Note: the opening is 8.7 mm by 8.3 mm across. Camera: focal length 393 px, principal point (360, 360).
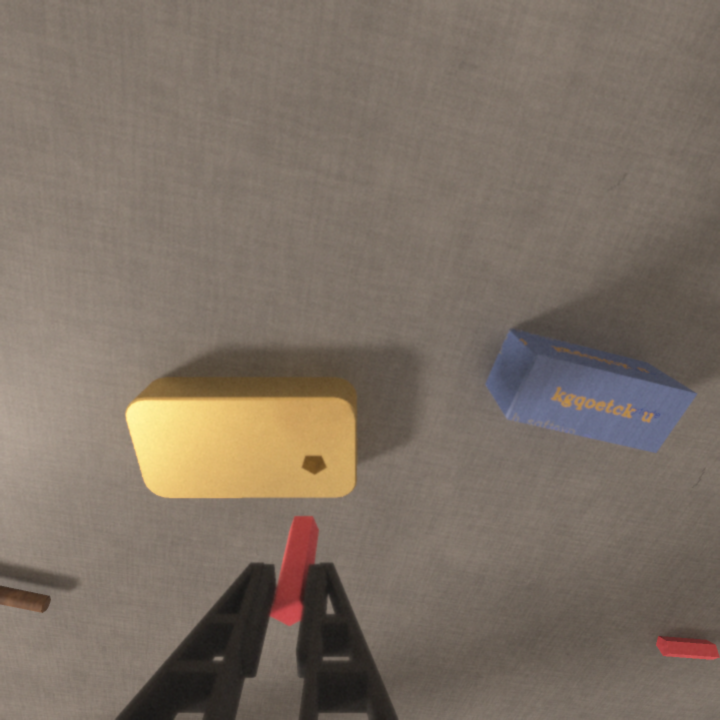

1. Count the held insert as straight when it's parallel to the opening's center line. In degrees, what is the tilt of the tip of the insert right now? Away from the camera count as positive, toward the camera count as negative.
+5.3°
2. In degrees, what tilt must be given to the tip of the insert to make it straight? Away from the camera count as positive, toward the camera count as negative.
-5.3°
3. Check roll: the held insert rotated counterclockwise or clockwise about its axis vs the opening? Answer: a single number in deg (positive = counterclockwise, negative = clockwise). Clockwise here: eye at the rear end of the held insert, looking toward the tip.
0.0
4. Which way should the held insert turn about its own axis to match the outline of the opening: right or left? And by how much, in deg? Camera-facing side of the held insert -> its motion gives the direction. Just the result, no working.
0.0 deg
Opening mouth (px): (314, 464)
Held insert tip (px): (304, 526)
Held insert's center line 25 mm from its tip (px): (288, 610)
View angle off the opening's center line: 39.6 deg
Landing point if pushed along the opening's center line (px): (314, 463)
